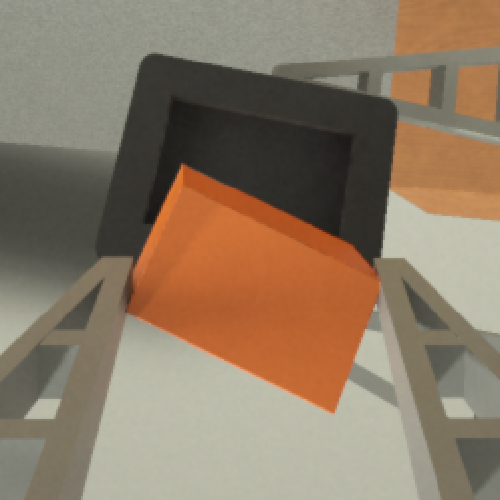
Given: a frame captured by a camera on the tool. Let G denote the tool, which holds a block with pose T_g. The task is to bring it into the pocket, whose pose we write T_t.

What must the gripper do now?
Tilt the block's tail end 2.7 deg left and 9.8 deg up in the image, pivoting on its leading end. Twist it 13.4 deg counterclockwise, as seen from its tail end. Move the block 12 mm up in the image. Then slide it straight in.
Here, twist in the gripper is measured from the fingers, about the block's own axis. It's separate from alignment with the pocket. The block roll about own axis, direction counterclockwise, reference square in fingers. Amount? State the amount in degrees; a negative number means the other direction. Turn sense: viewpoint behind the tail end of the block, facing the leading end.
-24.2
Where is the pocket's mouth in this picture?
[252, 176]
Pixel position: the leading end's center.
[244, 257]
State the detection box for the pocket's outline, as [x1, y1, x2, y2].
[141, 95, 357, 263]
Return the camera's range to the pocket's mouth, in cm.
16.5 cm
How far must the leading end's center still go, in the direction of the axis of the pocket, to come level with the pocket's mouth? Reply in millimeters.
Unclear when looking along the axis: roughly 6 to 24 mm. A side view would help.
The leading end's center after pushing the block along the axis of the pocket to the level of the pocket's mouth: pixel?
[242, 255]
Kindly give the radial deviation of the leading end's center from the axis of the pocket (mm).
12 mm
